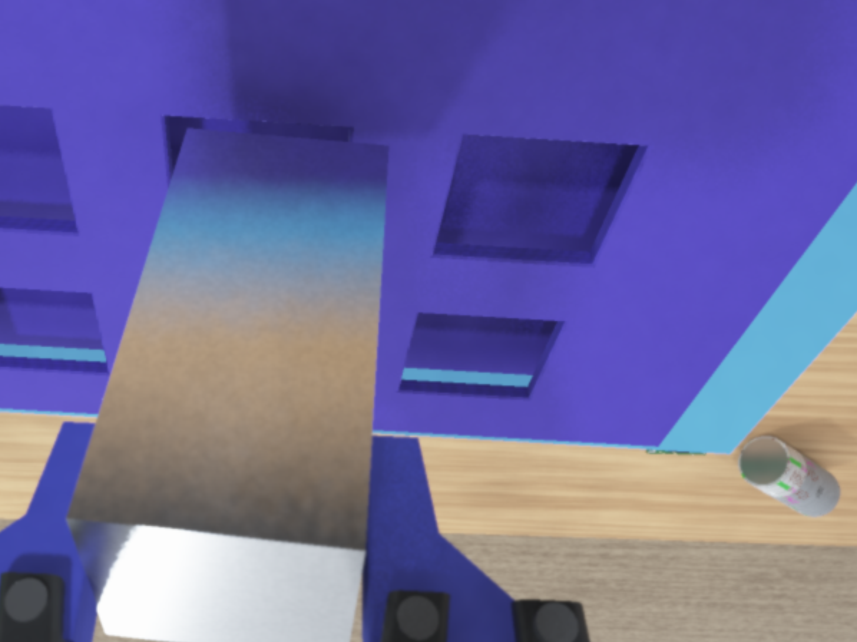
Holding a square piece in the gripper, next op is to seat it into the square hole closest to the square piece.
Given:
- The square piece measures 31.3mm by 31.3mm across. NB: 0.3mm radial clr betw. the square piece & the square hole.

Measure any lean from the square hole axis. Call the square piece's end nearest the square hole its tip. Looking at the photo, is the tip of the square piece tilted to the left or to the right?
To the right.

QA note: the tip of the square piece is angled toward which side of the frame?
Right

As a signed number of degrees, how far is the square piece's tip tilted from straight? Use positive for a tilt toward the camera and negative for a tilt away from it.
-4°

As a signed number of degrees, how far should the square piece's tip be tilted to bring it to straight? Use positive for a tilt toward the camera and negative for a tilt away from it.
+4°

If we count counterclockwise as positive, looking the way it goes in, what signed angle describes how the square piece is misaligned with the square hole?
2°

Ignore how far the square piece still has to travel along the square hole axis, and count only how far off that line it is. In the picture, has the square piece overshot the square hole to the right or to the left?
It has overshot to the right.

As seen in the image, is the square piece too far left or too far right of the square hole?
Too far right

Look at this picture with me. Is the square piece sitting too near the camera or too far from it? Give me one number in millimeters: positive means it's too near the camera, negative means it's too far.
+8.9 mm

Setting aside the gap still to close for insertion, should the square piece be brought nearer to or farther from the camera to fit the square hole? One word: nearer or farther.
farther

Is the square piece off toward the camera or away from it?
toward
